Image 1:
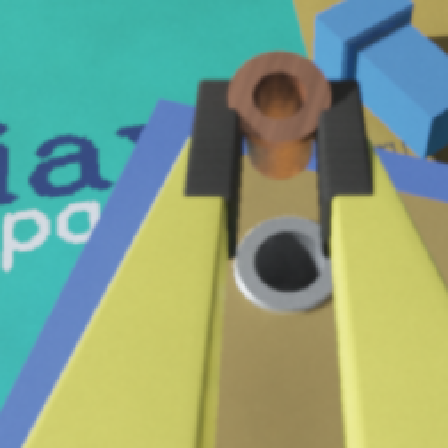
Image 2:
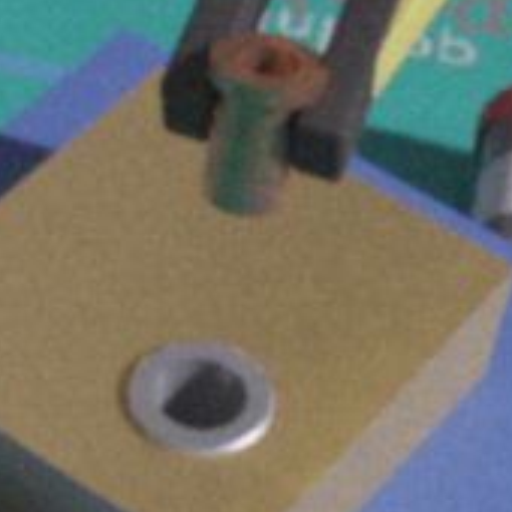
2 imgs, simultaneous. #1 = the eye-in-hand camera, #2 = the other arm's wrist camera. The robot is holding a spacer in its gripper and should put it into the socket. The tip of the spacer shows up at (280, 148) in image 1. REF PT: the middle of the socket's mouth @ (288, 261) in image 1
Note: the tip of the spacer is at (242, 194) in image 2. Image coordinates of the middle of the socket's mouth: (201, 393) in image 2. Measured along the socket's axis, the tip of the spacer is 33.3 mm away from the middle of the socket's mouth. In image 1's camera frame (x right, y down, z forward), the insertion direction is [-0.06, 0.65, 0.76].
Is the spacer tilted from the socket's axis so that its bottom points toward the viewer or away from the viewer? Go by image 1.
away
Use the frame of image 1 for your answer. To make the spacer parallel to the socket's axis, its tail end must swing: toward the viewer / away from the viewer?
away
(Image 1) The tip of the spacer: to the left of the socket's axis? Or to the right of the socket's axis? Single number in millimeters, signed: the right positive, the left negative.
-1.5
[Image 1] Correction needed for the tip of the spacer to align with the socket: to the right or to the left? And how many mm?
right, 1.5 mm
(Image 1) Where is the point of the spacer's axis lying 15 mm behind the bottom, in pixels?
(279, 99)
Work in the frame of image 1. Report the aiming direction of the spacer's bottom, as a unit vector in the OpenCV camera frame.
[-0.06, 0.46, 0.89]
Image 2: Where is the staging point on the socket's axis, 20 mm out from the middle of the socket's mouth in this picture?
(215, 281)
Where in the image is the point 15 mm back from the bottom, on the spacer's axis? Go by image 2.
(267, 70)
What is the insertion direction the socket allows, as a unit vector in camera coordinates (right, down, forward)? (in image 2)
[-0.05, 0.54, 0.84]
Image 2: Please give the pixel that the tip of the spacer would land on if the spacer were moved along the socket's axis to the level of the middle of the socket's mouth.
(215, 390)
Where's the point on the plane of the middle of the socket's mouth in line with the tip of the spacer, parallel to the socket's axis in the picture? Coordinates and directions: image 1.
(279, 267)
